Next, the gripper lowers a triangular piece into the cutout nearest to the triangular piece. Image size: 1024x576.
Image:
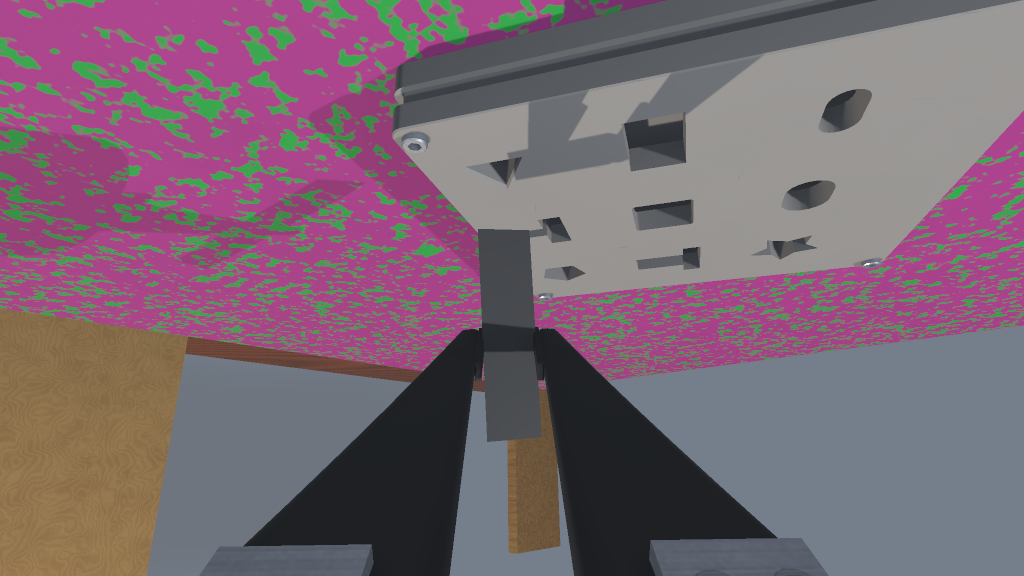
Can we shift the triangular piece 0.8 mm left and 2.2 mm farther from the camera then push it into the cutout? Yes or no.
No. That move goes the wrong way. Swing the triangular piece's tail end 2° left and 9° closer to the camera, pivoting on its leading end. Twist it 33° counterclockwise, as seen from its tail end. Shift the triangular piece 0.8 mm left and 2.2 mm closer to the camera. Then slide it straight in.
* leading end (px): [499, 233]
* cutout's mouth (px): [496, 171]
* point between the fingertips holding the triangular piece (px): [508, 335]
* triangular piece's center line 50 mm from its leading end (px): [509, 415]
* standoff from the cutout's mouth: 18.5 mm
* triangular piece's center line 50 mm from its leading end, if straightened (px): [501, 414]
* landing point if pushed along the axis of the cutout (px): [499, 175]
